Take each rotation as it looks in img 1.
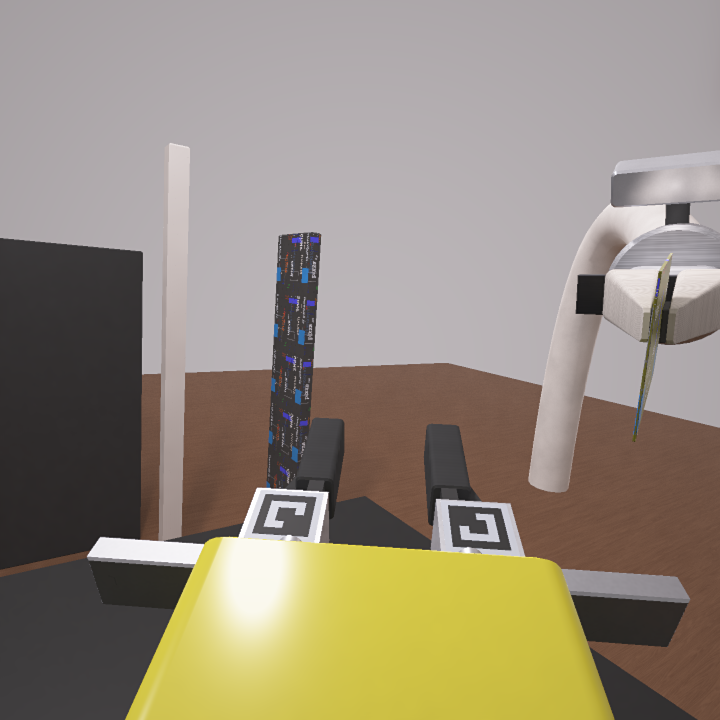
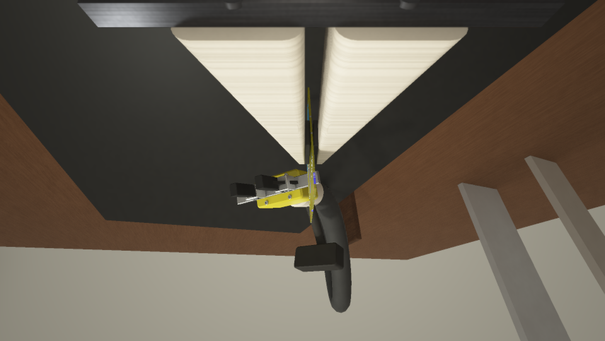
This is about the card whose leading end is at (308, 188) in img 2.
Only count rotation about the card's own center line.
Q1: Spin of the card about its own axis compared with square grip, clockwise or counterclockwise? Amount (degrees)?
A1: 3 degrees clockwise
